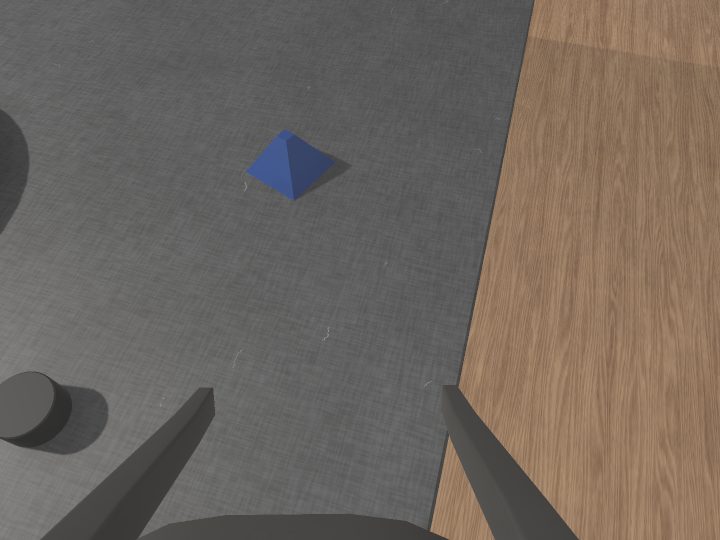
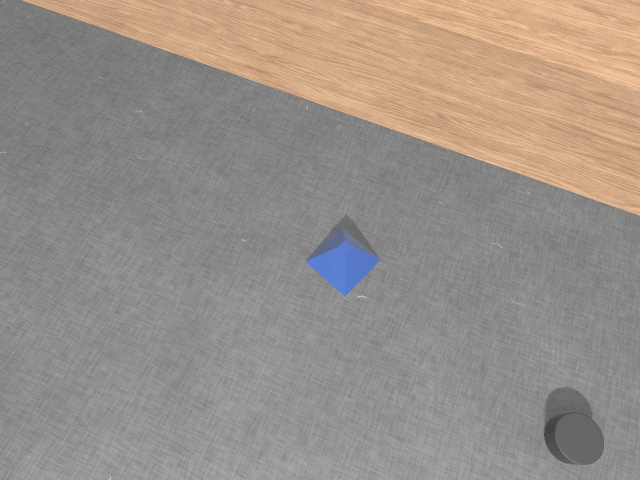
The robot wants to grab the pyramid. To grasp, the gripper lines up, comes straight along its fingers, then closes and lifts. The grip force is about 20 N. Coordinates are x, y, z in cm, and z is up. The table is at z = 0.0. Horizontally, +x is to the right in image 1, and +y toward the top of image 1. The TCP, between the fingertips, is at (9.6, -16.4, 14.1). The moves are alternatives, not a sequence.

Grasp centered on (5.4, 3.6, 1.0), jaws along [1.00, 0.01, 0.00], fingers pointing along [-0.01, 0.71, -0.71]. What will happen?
The fingers miss it, and close on air.

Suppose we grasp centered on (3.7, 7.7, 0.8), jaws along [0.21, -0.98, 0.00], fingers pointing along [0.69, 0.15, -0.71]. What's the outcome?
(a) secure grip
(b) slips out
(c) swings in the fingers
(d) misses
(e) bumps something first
b

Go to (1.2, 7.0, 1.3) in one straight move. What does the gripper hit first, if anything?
The pyramid
